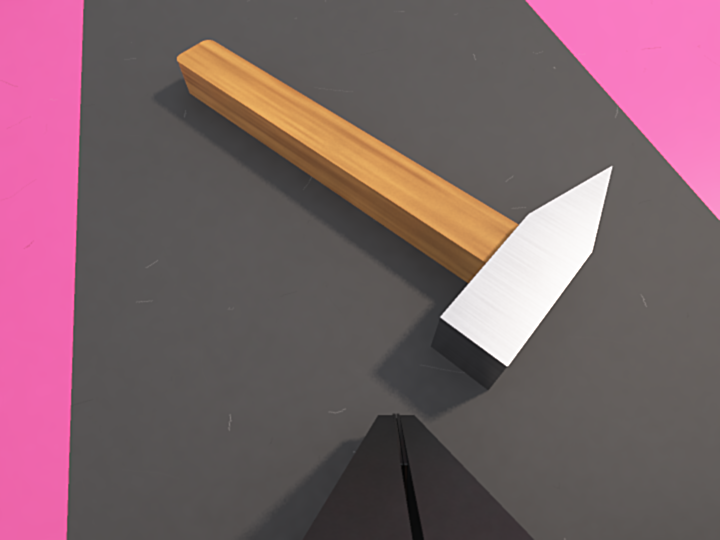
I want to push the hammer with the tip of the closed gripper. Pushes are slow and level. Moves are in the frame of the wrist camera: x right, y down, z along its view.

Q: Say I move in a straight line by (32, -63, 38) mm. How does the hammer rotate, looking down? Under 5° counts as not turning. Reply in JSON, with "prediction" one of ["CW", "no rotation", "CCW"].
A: {"prediction": "CW"}

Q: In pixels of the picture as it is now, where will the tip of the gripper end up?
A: (467, 250)

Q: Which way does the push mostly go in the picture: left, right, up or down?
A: up

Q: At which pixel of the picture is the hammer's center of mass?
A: (498, 261)

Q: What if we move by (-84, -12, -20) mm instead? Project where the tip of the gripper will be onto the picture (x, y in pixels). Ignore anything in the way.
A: (103, 422)

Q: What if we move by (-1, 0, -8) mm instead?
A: (393, 448)

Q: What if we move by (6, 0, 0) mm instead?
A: (413, 438)

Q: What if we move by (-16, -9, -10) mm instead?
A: (344, 422)

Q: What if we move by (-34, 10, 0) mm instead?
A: (292, 469)
